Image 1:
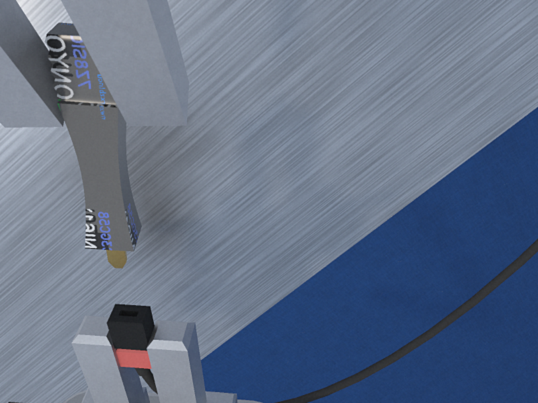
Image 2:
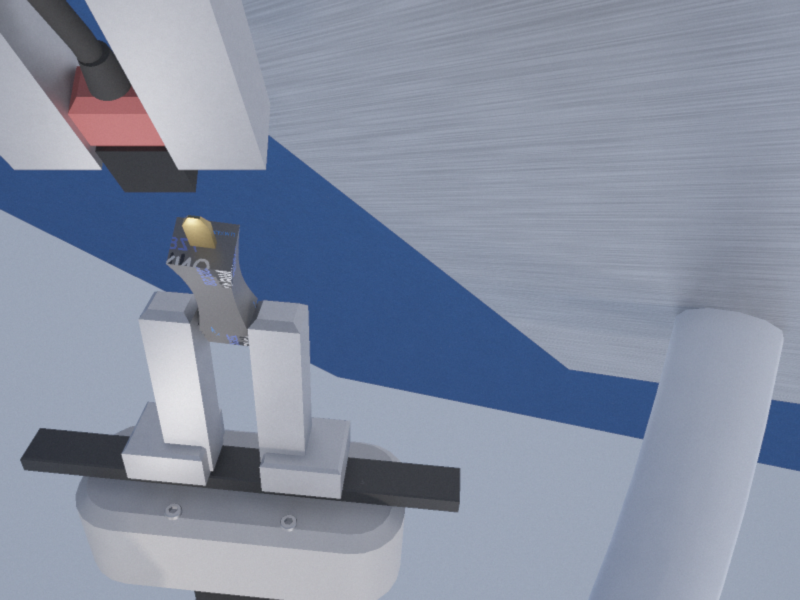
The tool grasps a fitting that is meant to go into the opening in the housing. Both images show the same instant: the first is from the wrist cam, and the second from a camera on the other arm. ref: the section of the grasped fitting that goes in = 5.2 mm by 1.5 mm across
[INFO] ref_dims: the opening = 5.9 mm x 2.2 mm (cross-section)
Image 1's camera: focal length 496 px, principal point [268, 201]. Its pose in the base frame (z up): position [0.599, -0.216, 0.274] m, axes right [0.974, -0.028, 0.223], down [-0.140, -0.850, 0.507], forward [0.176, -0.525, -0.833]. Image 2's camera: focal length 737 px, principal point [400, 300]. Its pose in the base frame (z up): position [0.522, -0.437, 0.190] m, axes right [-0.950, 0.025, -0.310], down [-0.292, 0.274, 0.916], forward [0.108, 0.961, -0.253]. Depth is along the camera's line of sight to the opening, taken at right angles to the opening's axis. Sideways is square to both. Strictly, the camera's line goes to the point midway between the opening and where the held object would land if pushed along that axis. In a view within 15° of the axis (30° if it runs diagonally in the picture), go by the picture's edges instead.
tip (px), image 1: [118, 267]
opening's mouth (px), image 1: [128, 313]
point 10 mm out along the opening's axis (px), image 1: [122, 291]
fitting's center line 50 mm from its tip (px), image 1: [97, 114]
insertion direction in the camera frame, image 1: [0.01, 0.81, 0.59]
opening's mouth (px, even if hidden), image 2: [163, 172]
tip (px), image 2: [193, 217]
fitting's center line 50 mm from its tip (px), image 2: [226, 307]
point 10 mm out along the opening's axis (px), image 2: [180, 201]
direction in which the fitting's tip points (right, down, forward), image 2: [0.10, -0.35, -0.93]
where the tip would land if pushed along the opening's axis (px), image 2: [164, 166]
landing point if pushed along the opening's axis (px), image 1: [129, 310]
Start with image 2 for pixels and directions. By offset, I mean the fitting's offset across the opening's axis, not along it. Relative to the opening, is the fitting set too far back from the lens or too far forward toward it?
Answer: Too far back from the lens, 1.0 mm.
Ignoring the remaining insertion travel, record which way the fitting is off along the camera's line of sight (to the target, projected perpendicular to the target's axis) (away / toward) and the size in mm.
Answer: Away, 1.0 mm
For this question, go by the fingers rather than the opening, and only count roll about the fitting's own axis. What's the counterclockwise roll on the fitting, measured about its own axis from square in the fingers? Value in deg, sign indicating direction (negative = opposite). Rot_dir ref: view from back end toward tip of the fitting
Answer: 0
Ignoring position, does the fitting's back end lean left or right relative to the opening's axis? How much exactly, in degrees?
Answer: left, 5 deg
